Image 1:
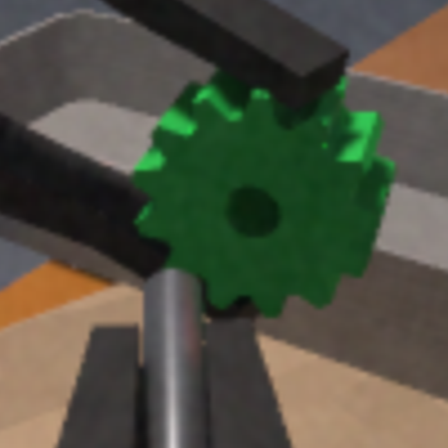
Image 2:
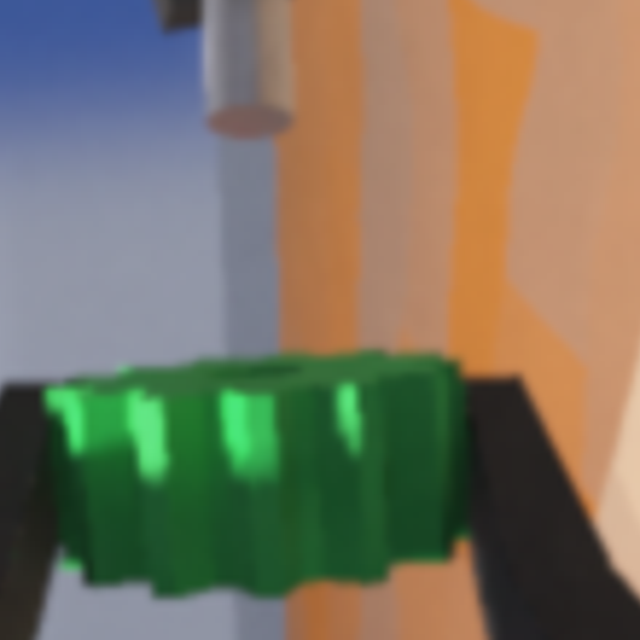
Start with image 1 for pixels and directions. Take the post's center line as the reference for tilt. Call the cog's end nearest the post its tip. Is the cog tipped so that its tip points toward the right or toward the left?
Its tip points toward the left.
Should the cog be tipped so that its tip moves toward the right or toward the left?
Its tip should move toward the right.
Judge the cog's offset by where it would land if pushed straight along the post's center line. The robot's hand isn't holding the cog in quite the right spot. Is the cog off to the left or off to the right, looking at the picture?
It's off to the right.
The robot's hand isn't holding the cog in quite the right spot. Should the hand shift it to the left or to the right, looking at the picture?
It should shift it to the left.
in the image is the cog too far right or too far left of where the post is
too far right
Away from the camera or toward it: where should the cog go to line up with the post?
Toward it
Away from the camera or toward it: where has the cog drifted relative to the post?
Away from it
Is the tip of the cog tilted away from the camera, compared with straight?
No
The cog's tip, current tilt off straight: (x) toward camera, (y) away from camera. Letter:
x
